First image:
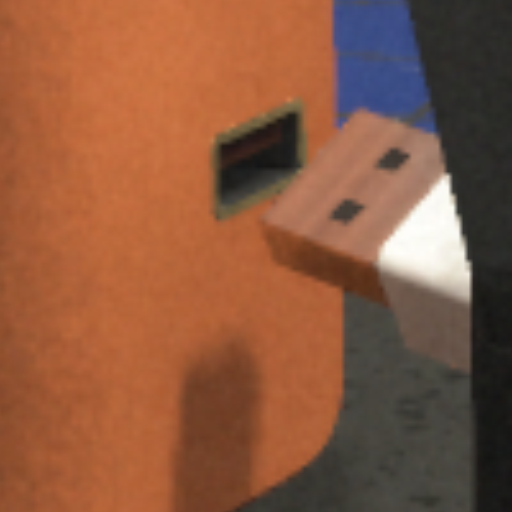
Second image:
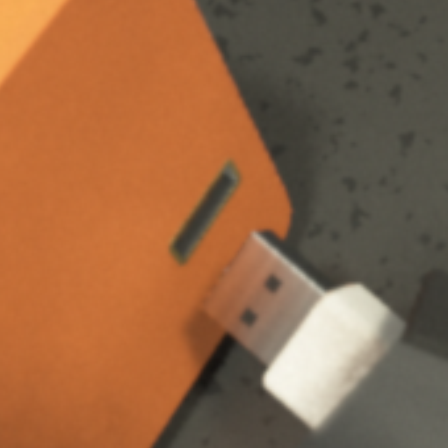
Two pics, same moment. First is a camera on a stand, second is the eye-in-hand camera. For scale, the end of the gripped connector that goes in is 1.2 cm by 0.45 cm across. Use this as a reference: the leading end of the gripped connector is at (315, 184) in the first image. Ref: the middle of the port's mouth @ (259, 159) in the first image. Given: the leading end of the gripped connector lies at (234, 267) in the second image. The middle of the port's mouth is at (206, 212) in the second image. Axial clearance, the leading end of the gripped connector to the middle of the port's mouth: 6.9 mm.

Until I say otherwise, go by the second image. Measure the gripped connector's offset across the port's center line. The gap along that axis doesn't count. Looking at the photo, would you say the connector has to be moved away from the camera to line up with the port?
Yes
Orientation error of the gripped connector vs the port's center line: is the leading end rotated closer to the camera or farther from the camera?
closer
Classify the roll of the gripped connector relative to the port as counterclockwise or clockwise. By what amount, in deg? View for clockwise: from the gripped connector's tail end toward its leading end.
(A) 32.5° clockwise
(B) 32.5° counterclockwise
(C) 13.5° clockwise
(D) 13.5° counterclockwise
B
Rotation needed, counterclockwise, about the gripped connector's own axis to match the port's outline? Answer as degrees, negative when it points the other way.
-32.5
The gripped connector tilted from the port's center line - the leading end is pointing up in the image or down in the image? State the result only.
up
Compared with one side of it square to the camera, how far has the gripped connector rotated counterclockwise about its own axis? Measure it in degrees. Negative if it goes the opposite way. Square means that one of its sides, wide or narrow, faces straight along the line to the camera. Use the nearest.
24.8
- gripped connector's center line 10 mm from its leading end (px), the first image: (427, 226)
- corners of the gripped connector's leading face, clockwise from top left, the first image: (358, 105), (374, 149), (272, 264), (254, 220)
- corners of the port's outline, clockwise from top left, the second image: (228, 163), (238, 181), (184, 260), (171, 245)
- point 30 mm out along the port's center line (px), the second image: (420, 318)
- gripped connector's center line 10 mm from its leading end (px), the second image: (296, 320)
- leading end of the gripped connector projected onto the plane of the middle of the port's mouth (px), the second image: (185, 242)
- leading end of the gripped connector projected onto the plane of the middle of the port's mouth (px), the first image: (228, 175)
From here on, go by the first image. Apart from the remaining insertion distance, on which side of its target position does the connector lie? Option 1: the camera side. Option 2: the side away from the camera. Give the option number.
1
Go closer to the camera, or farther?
Farther.
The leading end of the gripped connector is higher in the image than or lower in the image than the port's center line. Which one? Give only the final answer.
lower
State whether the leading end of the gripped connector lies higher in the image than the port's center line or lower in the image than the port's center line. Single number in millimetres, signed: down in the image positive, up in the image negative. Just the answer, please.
1.4
